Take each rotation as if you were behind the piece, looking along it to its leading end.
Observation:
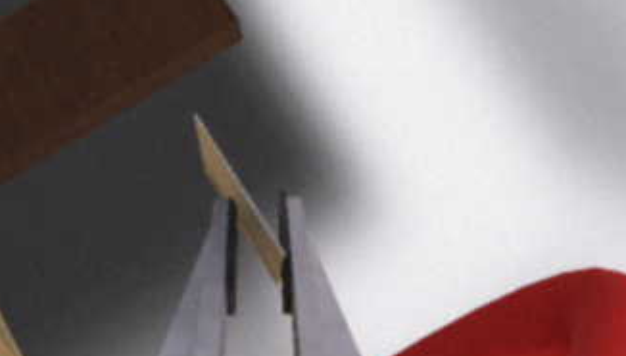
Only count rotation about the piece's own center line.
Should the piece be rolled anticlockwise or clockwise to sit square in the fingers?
clockwise
